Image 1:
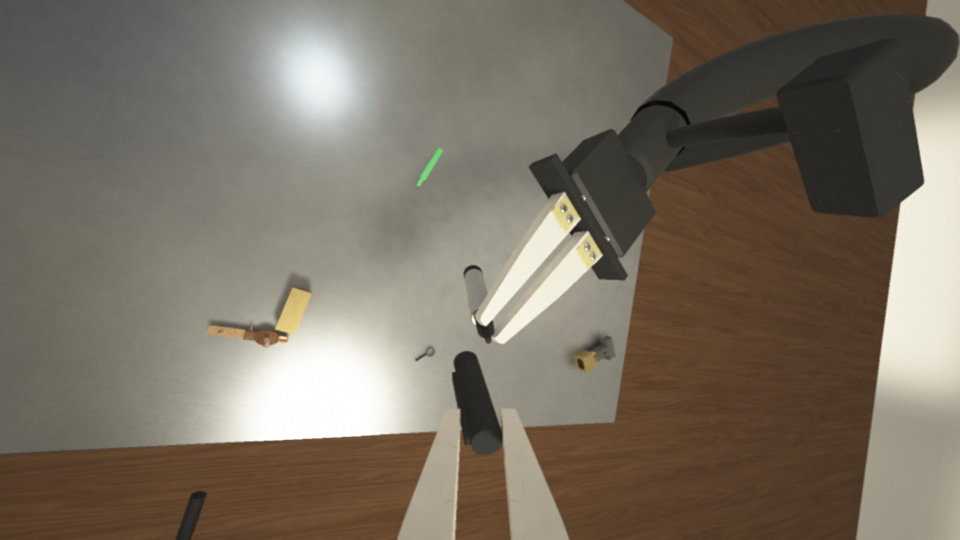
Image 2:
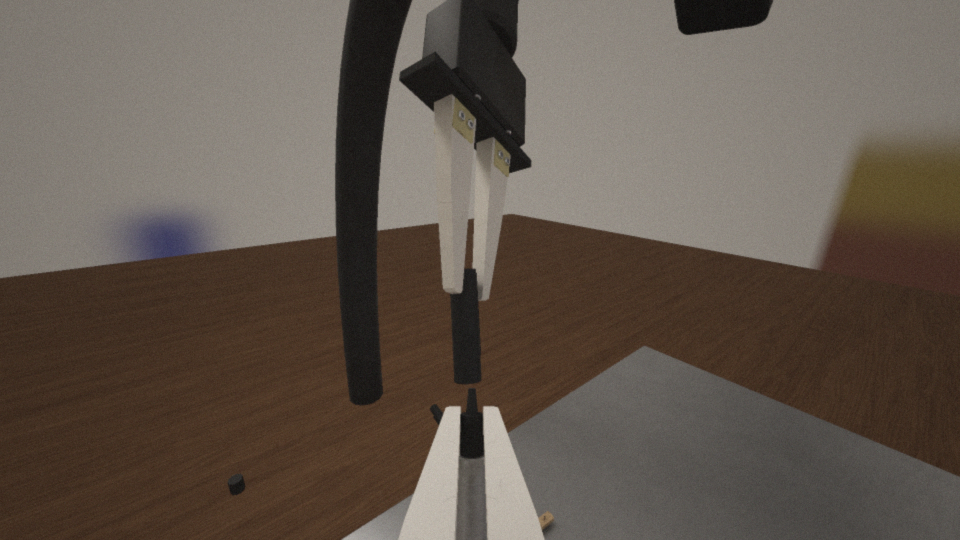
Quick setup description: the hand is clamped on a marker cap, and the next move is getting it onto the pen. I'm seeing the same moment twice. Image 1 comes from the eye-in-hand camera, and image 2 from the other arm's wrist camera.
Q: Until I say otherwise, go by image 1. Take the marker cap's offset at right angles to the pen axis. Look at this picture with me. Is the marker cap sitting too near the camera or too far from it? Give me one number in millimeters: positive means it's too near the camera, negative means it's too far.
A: -9.9 mm
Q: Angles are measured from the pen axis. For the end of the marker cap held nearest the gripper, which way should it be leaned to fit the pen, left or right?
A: left
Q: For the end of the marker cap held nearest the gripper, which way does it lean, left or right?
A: right
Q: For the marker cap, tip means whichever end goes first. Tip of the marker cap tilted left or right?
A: Left
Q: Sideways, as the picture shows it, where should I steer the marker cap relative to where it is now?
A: Further right
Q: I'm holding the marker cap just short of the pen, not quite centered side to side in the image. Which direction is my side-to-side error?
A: Leftward.
